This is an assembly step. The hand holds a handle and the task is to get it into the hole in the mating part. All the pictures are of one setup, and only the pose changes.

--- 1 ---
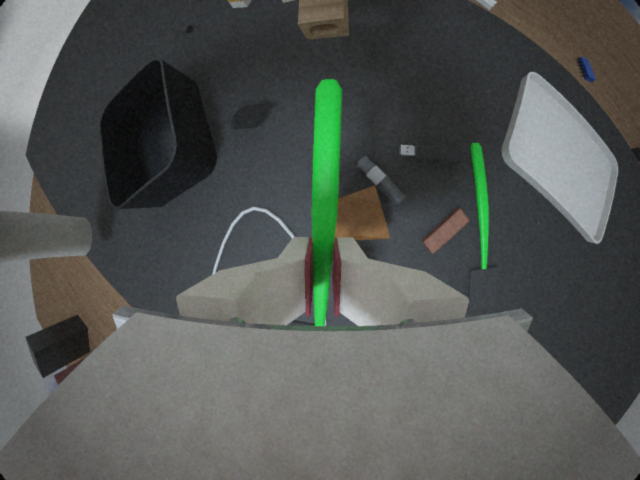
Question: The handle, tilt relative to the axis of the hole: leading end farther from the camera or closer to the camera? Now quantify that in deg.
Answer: closer, 0.6 deg
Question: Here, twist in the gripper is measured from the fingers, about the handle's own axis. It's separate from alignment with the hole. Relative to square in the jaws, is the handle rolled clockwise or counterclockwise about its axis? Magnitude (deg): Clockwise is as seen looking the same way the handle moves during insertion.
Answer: counterclockwise, 12.6 deg
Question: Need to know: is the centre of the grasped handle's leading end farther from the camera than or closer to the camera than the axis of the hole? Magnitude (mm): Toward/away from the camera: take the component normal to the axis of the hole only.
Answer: farther, 8 mm
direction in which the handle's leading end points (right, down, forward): [0.03, -0.96, -0.27]

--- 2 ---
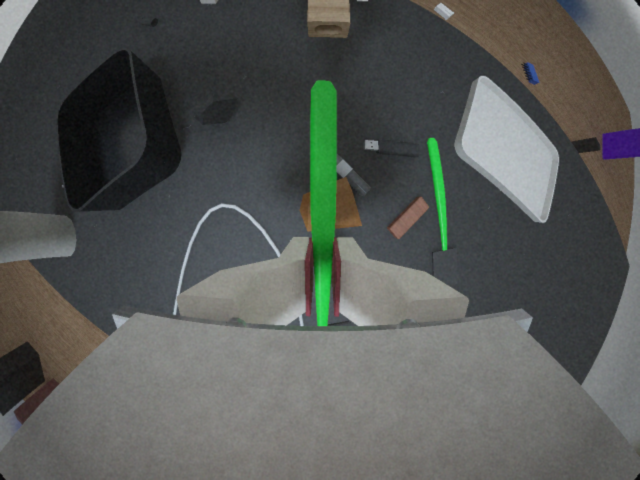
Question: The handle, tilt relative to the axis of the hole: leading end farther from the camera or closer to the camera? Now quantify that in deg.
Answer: 0.0 deg
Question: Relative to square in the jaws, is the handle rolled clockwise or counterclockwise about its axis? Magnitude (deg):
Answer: clockwise, 17.4 deg
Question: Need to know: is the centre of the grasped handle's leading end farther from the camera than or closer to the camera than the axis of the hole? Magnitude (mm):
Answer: farther, 1 mm
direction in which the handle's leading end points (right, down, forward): [0.00, -0.97, -0.25]

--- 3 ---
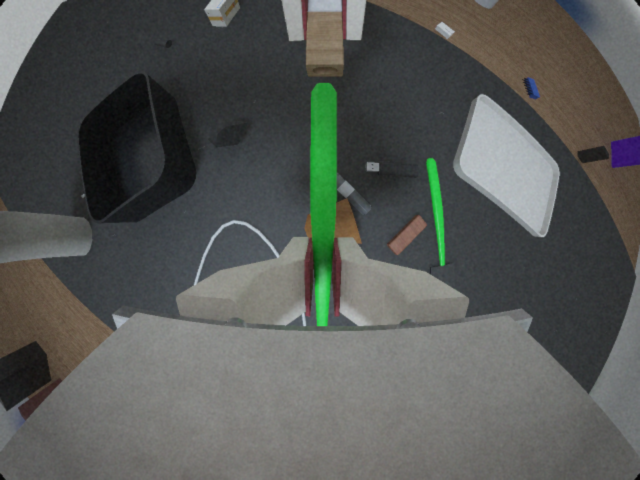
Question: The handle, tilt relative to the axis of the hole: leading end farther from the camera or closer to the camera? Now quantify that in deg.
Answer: 0.0 deg
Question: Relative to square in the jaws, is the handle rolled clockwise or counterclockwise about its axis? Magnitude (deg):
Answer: 0.0 deg
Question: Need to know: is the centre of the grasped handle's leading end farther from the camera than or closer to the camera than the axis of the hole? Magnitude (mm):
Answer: closer, 14 mm
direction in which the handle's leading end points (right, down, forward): [0.01, -0.98, -0.21]

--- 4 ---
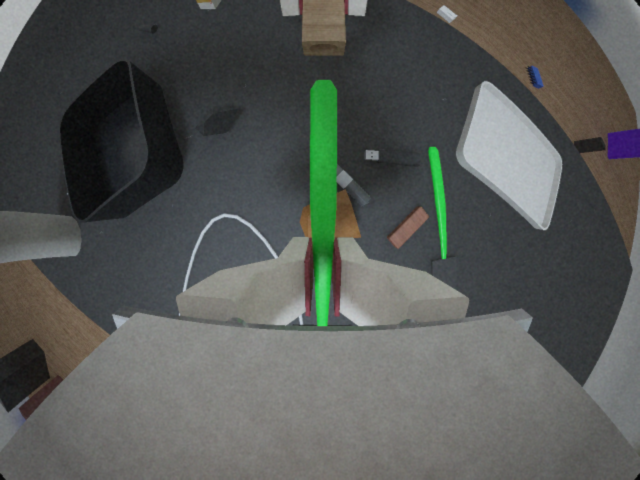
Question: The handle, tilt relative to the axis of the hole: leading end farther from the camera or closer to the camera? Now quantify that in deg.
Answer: 0.0 deg
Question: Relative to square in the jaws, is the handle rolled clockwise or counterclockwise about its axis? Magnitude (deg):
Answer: 0.0 deg
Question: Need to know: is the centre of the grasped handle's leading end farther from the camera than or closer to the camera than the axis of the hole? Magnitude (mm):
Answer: closer, 1 mm
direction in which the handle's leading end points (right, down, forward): [0.00, -0.97, -0.26]

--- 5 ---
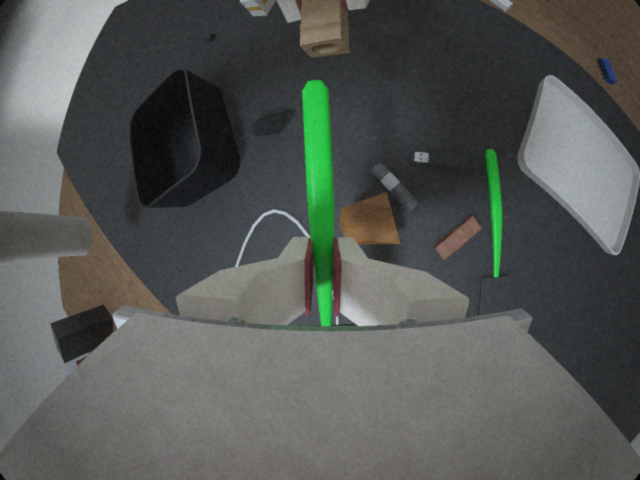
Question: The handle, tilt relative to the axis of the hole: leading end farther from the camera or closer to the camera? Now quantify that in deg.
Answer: farther, 0.5 deg
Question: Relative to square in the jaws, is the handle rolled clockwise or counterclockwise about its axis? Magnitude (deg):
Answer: clockwise, 0.2 deg
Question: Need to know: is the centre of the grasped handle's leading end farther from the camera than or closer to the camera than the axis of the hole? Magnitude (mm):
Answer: farther, 1 mm
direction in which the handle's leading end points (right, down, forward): [-0.05, -0.97, -0.25]

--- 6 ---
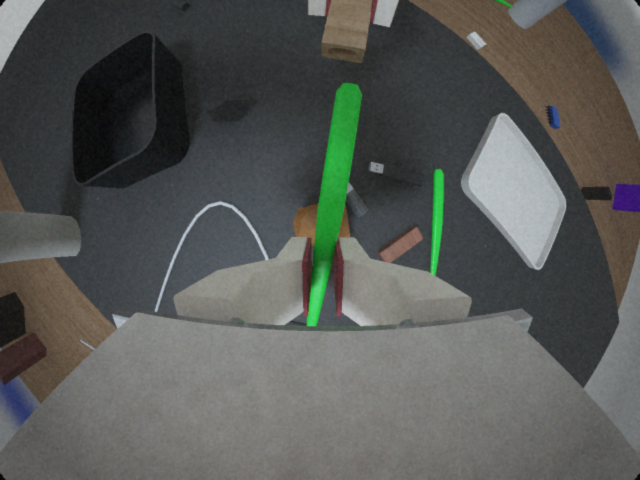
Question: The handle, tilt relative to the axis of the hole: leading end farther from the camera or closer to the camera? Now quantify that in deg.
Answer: farther, 0.3 deg
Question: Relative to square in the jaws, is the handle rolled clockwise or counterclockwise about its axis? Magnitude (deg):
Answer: counterclockwise, 5.5 deg
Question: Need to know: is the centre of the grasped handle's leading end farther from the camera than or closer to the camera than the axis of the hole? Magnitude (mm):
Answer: farther, 2 mm
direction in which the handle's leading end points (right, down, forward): [0.15, -0.96, -0.24]
